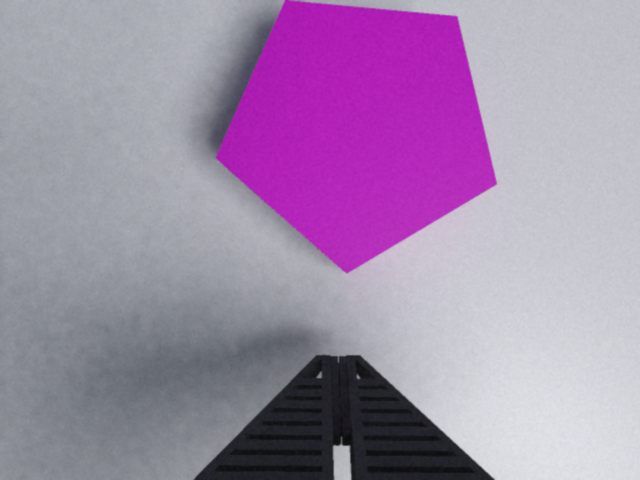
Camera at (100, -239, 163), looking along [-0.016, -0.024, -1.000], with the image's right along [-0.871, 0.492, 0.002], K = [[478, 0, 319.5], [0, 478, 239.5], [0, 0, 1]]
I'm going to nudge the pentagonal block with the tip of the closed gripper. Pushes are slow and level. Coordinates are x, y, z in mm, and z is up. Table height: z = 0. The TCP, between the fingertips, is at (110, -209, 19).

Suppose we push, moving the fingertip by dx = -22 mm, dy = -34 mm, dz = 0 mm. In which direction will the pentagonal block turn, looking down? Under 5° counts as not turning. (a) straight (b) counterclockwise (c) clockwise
a
